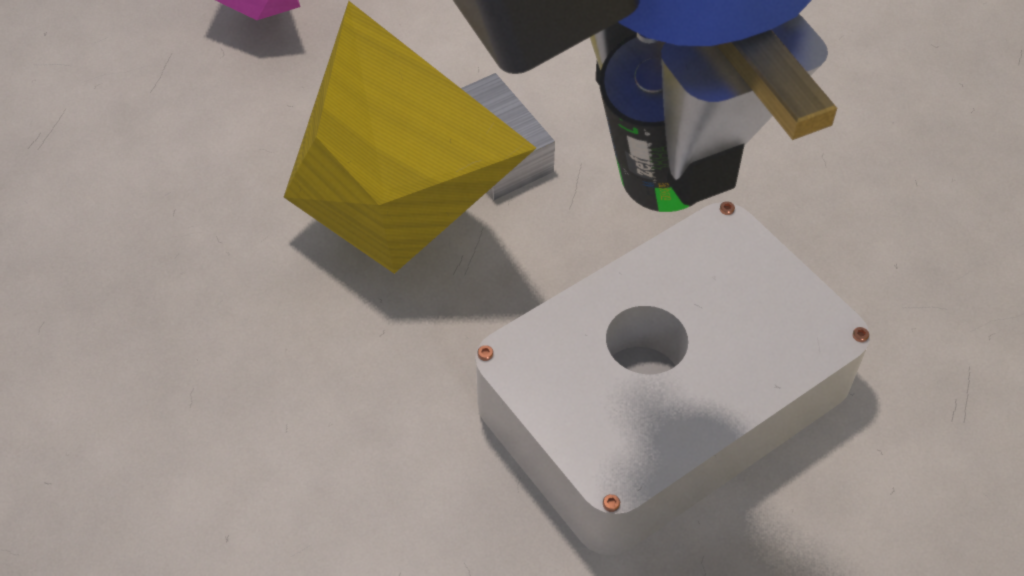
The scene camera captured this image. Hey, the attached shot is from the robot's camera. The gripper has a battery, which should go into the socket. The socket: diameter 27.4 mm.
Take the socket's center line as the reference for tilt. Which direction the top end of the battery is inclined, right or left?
It is inclined to the left.
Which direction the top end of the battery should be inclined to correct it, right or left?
It should be inclined to the right.
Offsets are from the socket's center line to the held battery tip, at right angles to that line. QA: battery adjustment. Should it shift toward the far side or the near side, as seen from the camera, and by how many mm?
Far side, 7 mm
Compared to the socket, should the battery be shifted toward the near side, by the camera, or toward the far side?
Toward the far side, 7 mm.
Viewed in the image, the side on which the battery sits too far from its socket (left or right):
Left
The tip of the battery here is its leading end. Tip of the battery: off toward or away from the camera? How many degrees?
Away, 17°
